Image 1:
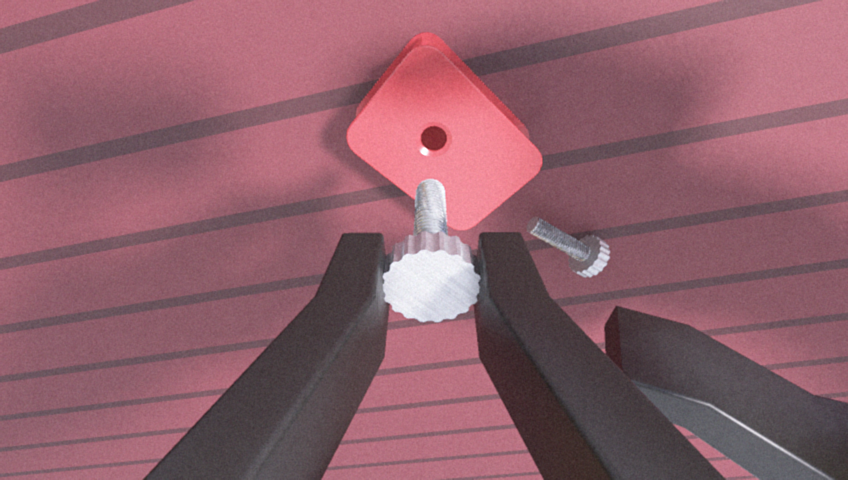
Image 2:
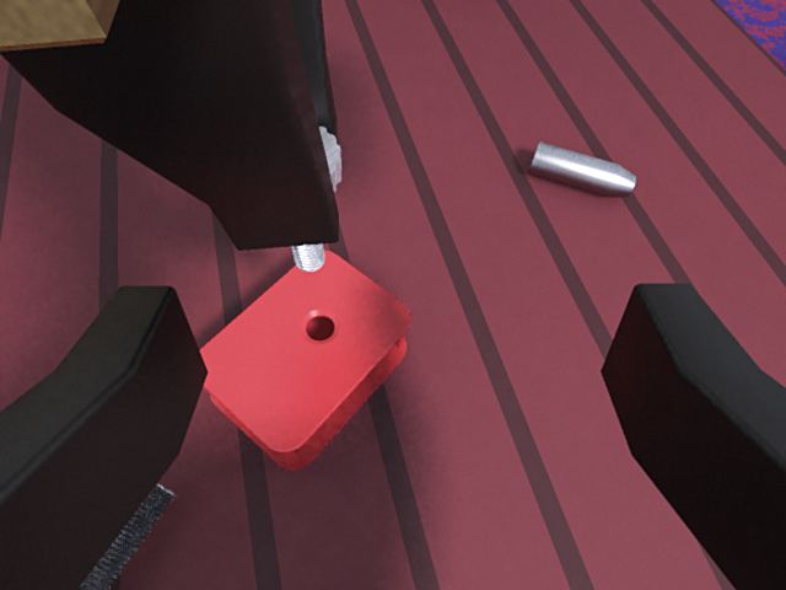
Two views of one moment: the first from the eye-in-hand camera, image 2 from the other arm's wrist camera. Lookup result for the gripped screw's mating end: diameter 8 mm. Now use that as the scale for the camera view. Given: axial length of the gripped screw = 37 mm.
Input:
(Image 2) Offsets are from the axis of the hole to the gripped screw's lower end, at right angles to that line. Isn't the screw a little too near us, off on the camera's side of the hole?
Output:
No

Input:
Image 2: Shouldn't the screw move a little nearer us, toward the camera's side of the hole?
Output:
Yes

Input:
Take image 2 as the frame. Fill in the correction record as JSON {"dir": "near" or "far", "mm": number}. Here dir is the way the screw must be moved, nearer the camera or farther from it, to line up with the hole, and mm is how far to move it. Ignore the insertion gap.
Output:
{"dir": "near", "mm": 1.3}
